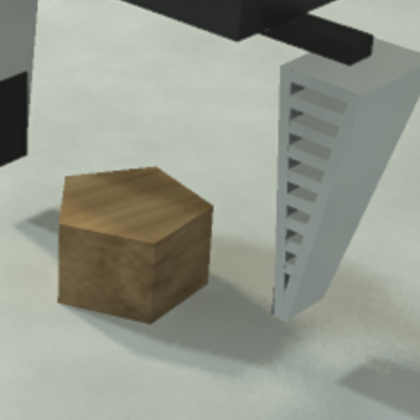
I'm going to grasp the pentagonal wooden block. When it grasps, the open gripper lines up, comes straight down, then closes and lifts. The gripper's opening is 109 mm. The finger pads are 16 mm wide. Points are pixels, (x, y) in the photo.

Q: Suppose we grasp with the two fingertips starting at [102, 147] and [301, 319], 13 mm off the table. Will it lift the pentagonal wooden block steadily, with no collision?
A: Yes
